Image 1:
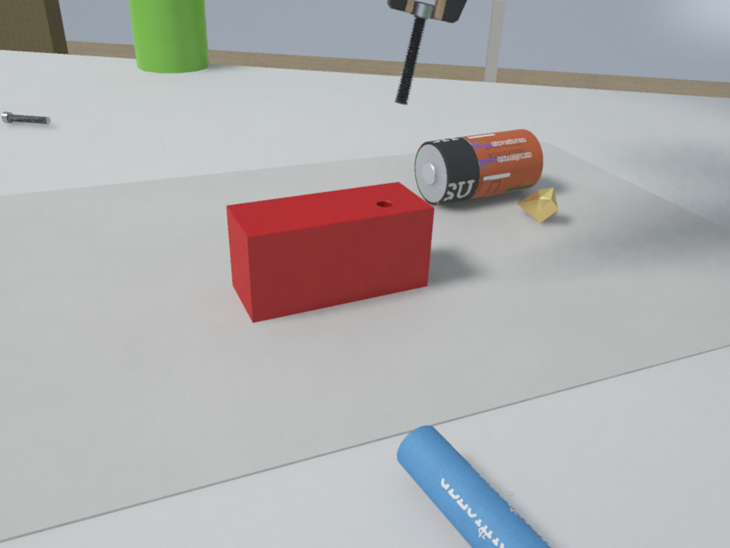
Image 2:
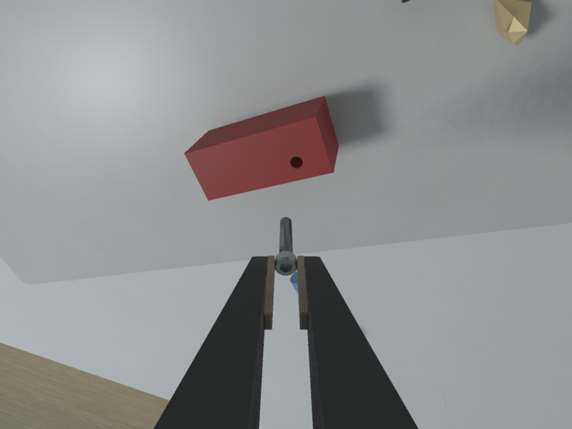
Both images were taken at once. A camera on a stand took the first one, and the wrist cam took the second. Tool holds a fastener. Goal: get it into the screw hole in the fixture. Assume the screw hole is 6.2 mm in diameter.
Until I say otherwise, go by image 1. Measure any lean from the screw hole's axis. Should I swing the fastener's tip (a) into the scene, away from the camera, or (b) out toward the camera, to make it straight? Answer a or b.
a
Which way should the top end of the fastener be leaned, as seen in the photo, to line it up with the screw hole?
Left
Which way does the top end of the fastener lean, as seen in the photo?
Right
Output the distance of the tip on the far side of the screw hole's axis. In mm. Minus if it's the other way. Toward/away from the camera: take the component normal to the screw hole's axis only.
-7.6
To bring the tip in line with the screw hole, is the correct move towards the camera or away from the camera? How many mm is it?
7.6 mm away
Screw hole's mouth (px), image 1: (384, 203)
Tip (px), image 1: (400, 103)
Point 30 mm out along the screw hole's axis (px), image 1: (388, 126)
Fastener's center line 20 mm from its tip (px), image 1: (414, 42)
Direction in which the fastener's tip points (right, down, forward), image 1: [-0.21, 0.91, 0.36]
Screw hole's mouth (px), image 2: (296, 162)
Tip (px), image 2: (285, 221)
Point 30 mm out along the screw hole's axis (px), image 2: (284, 192)
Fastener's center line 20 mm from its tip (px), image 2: (285, 247)
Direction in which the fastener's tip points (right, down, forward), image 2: [0.00, -0.45, 0.89]
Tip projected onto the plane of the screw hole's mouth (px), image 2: (301, 177)
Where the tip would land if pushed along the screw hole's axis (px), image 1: (394, 212)
